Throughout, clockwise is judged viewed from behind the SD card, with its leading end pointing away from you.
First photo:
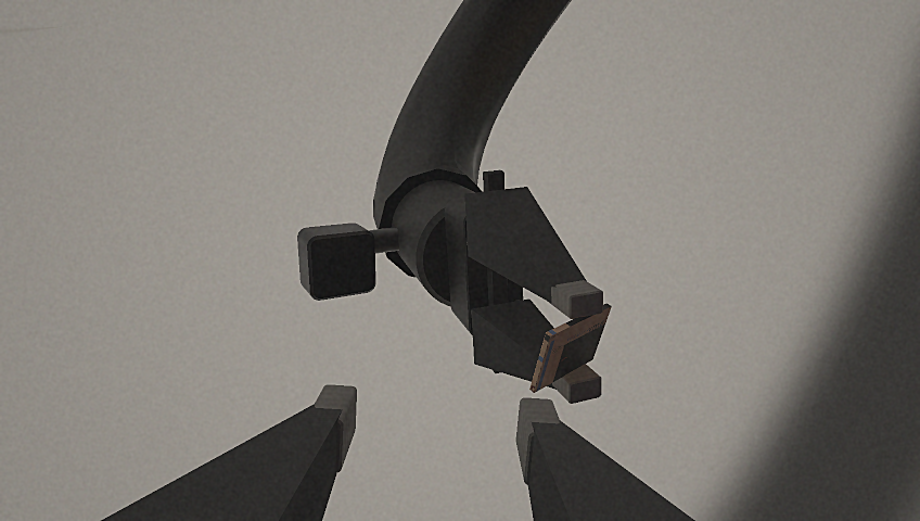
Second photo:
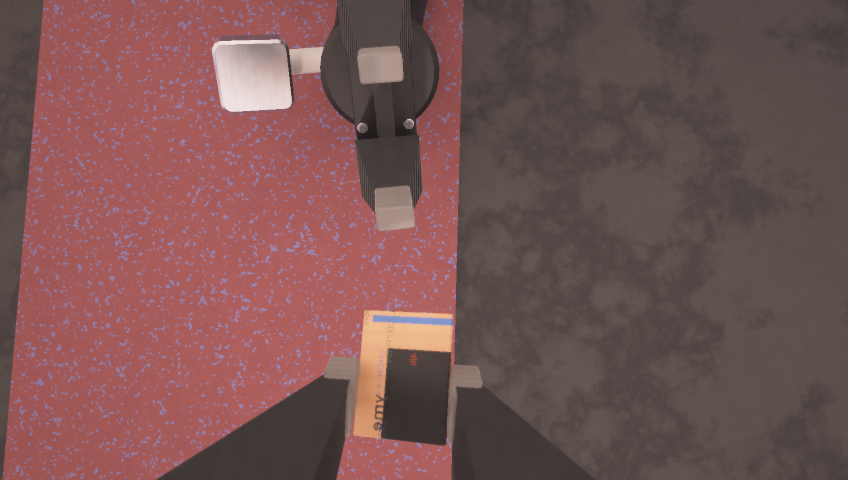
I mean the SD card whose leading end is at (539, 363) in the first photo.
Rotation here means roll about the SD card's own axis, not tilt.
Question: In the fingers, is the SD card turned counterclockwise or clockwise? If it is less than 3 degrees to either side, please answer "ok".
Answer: Counterclockwise

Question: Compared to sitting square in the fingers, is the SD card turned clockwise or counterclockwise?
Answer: Counterclockwise
